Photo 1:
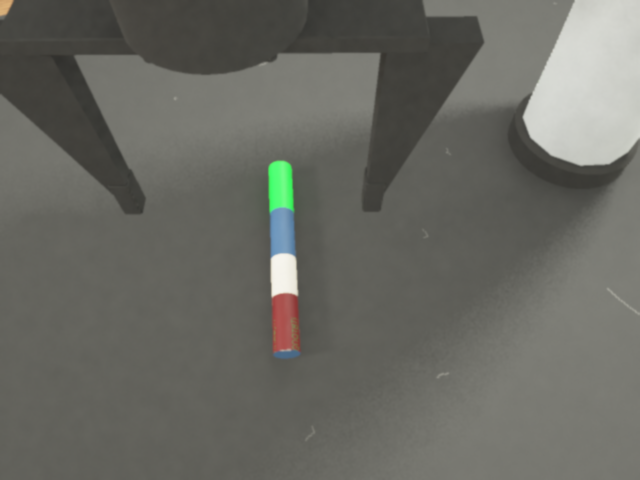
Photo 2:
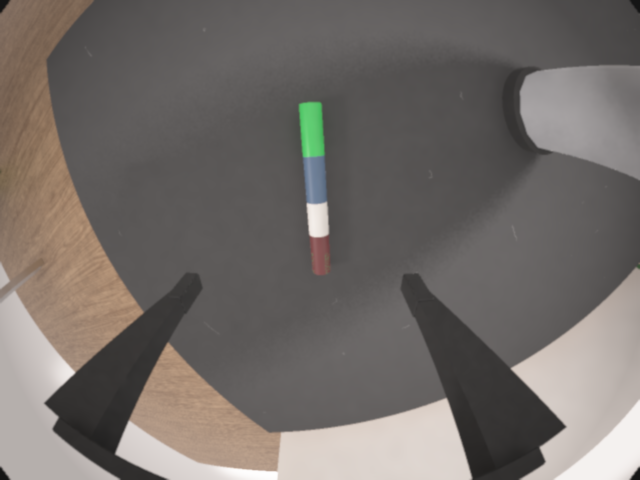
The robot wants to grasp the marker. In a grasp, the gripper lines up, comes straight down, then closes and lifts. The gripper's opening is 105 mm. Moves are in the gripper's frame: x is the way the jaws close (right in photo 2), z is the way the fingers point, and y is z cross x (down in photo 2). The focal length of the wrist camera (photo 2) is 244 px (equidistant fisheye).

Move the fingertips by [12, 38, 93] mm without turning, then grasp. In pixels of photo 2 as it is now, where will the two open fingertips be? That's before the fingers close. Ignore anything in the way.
[263, 259] and [378, 259]

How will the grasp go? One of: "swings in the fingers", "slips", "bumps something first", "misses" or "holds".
holds

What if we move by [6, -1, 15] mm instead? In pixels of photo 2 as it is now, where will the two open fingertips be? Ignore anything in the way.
[220, 265] and [404, 265]

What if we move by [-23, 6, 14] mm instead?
[180, 274] and [352, 277]
